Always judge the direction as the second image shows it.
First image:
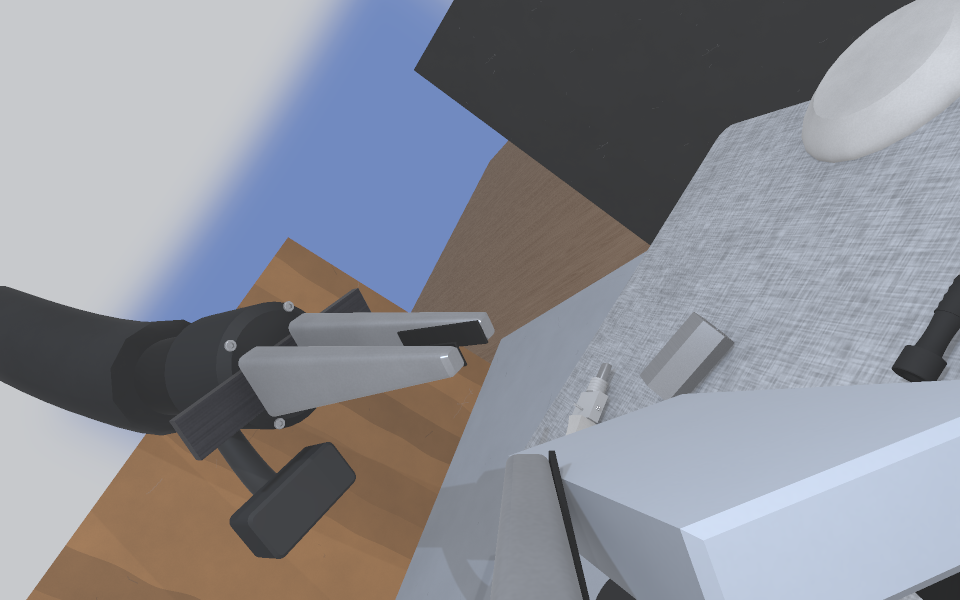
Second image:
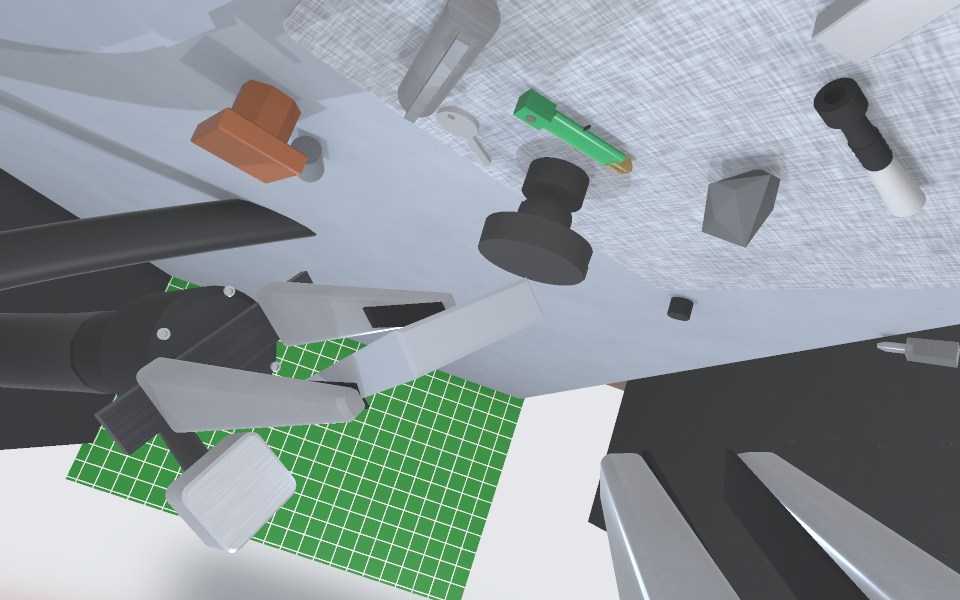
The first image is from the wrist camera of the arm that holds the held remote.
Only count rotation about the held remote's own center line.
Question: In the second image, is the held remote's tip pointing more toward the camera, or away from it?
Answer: Toward

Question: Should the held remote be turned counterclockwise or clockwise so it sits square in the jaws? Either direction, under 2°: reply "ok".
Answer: Counterclockwise

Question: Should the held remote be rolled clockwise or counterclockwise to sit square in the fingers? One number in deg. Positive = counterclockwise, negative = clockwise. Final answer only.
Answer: 17.6

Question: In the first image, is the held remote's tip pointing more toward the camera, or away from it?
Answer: Away
